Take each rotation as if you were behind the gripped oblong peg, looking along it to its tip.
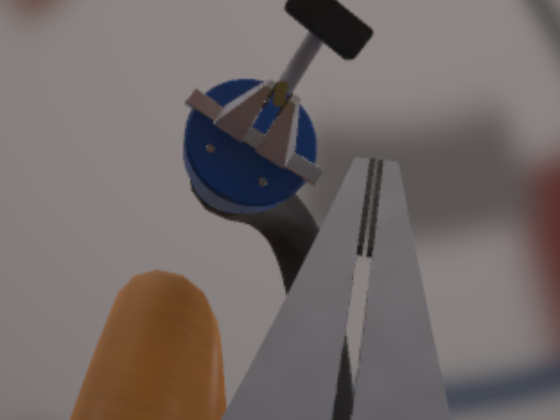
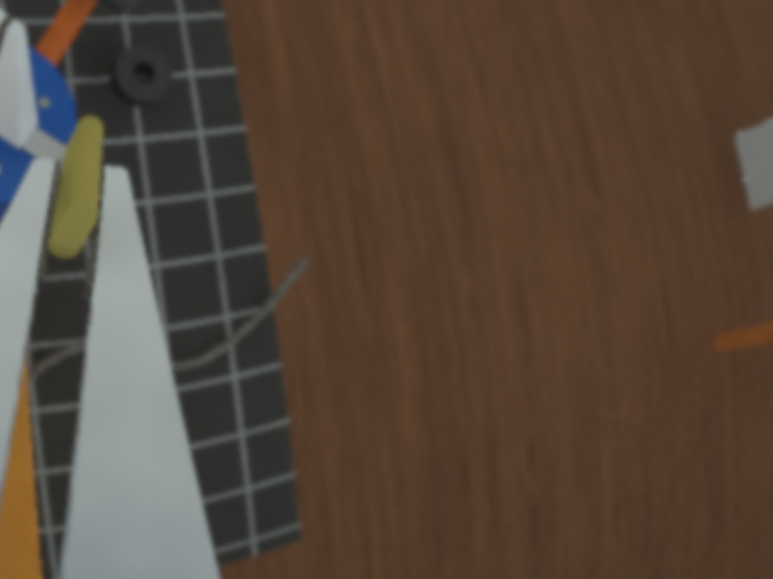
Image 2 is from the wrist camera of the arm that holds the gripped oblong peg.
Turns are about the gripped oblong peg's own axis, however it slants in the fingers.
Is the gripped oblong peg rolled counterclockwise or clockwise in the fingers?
clockwise

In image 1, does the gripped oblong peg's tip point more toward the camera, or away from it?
toward
